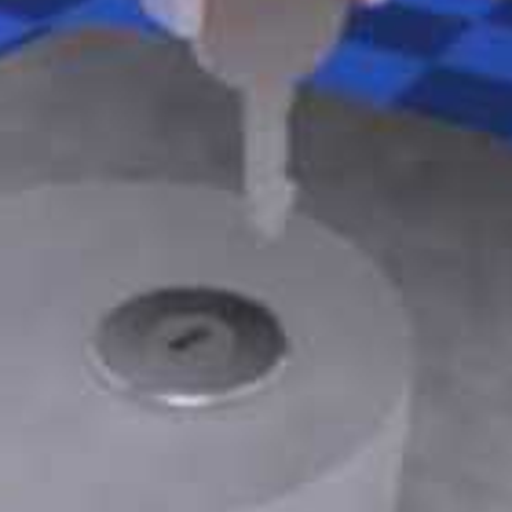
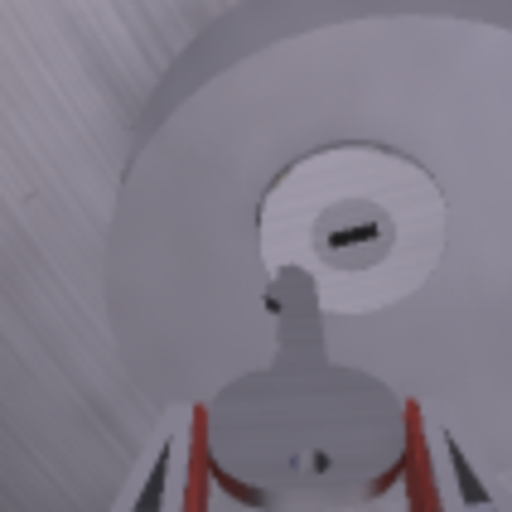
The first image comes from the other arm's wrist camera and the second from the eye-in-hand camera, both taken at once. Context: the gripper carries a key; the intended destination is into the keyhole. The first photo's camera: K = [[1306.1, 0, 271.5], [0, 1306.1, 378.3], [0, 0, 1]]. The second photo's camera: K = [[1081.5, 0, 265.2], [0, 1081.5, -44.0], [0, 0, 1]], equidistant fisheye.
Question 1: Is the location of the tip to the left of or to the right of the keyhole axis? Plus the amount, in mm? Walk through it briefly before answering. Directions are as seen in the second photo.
Tip at x=286, y=271, keyhole at x=353, y=235
Gap along the axis ≈ 18.2 mm
Pushed straight in, it lands at x=284, y=206
Its miss has a component of 65.9 px left
Scale that way ≈ 6.7 px/mm
Offset = 65.9 / 6.7 = 9.8 mm
So: Left, 9.8 mm
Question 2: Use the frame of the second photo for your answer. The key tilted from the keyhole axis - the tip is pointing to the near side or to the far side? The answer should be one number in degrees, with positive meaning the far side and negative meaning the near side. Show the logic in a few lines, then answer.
If it were straight, the key would be seen about 32° from end-on
It's seen about 33° from end-on
Its tail end leans 33 - 32 = 1° to the far side, so its tip points to the near side
So: -1
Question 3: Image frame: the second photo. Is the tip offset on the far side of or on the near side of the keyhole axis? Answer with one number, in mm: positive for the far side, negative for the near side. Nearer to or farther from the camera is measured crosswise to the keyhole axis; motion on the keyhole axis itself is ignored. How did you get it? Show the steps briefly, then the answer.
The second photo: tip at x=286, y=271, keyhole at x=353, y=235
The first photo: tip at x=272, y=233, keyhole at x=190, y=339
Let g be the gap along the axis, d the offset away from the second photo's camera, and s the offset to the right in the second photo
s ≈ -9.8 mm
In the second photo it looks 3.4 mm out along the axis: 0.5 g + 0.86 d + 0.05 s = 3.4
In the first photo it looks 14.7 mm out along the axis: 0.82 g + 0.5 d - 0.3 s = 14.7
Solving: g = 17.9 mm, d = -5.9 mm
So: -5.9
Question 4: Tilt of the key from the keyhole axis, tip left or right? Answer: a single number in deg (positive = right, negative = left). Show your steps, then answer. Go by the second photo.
Tip at x=286, y=271
30 mm back along its center line: x=303, y=414
If it were straight, that would be at x=291, y=412
The difference has a component of 11.7 px right
At about 9.17 px/mm, that's 11.7 / 9.17 = 1.3 mm
Its tail end leans asin(1.3 / 30) = 2° that way, so its tip points left
So: -2
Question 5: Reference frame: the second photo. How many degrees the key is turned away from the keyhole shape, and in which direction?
14° clockwise
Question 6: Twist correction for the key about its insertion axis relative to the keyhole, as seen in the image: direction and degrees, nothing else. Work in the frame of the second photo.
counterclockwise 14°
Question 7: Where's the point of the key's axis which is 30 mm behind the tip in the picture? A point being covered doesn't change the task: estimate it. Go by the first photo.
x=269, y=29
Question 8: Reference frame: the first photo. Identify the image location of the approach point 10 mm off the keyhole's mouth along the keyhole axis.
x=189, y=282
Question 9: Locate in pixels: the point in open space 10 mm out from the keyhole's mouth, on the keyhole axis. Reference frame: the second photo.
x=358, y=270
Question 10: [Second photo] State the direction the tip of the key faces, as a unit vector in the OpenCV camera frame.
[-0.05, -0.27, 0.96]
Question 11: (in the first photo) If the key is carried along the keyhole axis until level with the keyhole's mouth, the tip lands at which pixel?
x=268, y=339
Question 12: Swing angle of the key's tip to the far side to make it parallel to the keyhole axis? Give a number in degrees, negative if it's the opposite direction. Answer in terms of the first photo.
0
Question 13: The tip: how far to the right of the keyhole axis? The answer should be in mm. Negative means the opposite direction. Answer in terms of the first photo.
11.6
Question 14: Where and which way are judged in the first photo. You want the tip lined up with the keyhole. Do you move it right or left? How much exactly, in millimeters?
Left, 11.6 mm
